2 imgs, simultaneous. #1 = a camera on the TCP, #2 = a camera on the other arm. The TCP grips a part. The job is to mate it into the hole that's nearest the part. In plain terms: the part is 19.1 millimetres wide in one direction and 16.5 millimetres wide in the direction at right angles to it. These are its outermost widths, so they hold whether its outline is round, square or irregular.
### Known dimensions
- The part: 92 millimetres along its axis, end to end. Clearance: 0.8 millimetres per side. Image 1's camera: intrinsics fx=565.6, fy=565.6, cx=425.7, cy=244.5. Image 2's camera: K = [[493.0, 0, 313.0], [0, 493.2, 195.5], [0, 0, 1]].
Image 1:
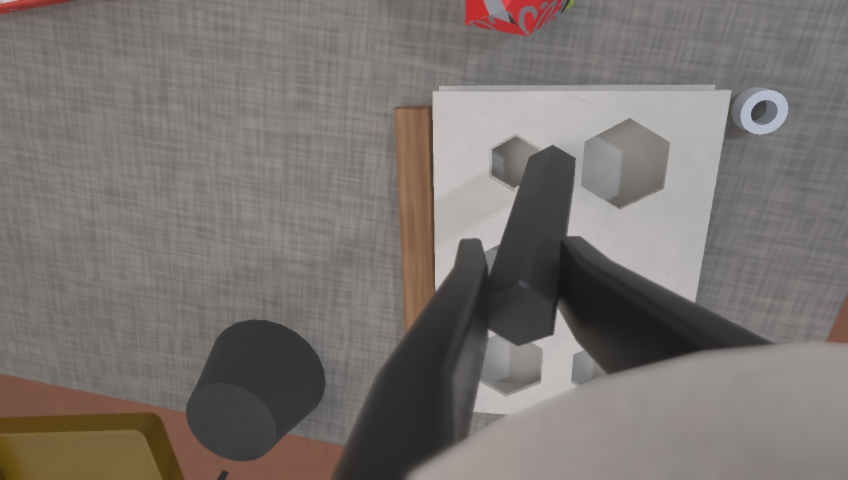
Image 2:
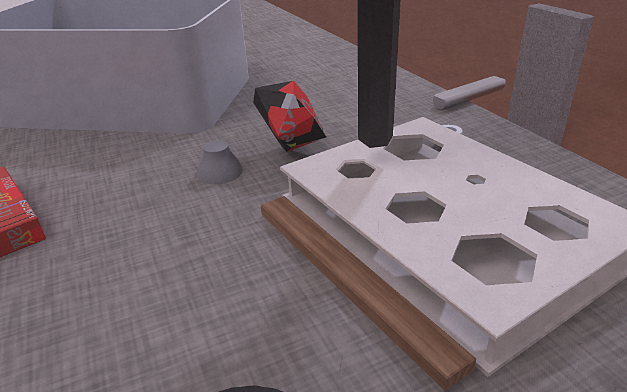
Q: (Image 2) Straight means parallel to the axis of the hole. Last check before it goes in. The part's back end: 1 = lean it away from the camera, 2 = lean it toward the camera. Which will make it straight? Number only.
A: 1
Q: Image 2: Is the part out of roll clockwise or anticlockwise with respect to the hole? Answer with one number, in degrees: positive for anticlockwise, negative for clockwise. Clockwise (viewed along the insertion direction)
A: 1.0
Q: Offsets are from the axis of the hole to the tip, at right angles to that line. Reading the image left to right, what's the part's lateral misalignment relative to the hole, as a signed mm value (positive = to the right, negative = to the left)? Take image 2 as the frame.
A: +9.7 mm
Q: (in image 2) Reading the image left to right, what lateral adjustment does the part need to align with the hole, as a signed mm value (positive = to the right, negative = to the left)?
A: -9.7 mm
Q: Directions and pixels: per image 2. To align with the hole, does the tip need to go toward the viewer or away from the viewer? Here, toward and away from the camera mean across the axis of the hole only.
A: Toward
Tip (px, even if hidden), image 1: (551, 168)
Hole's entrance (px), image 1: (514, 163)
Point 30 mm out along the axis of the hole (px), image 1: (513, 183)
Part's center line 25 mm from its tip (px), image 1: (545, 196)
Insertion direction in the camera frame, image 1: [0.16, -0.36, 0.92]
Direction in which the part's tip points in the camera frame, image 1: [0.27, -0.48, 0.83]
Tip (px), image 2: (375, 138)
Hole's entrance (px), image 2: (356, 168)
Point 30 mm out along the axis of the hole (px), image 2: (357, 117)
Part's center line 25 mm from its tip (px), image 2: (376, 99)
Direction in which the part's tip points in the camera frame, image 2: [0.07, 0.72, 0.69]
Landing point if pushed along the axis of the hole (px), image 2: (374, 160)
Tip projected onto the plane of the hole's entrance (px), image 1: (550, 160)
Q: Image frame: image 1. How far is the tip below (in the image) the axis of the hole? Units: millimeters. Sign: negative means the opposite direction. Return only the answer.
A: -1.5
